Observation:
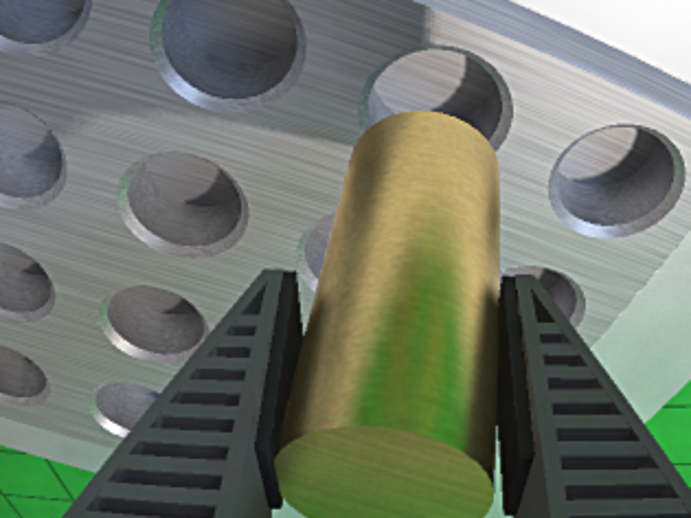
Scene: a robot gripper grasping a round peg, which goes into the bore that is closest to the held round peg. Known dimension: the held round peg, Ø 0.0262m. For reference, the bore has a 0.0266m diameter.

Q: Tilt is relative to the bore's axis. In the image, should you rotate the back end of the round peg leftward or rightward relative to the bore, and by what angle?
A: Rightward, 4.9°

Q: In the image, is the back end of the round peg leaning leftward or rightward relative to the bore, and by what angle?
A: Leftward, 4.9°

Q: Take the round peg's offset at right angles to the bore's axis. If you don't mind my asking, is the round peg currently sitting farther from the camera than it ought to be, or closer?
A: closer

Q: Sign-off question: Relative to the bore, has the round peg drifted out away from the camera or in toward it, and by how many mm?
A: In toward the camera, 1.5 mm

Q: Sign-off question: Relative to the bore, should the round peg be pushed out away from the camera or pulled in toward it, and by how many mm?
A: Out away from the camera, 1.5 mm

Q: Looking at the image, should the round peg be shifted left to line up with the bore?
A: No

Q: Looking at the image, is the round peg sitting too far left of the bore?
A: Yes

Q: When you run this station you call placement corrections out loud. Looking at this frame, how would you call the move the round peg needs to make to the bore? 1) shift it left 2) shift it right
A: 2
